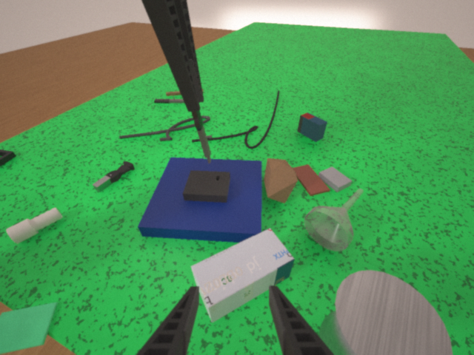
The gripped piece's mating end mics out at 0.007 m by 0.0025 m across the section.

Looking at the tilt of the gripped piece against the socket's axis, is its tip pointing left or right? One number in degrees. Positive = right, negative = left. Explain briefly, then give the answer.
Tip at (209, 161)
50 mm back along its center line: (198, 120)
If it were straight, that would be at (205, 120)
The difference has a component of 7.0 px left
At about 1.04 px/mm, that's 7.0 / 1.04 = 6.7 mm
Its top leans asin(6.7 / 50) = 8° that way, so its tip points right
Answer: 8
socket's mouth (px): (217, 178)
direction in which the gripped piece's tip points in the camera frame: [0.15, 0.75, 0.64]
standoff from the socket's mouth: 26.9 mm
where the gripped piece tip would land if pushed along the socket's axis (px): (211, 179)
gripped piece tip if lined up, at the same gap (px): (216, 160)
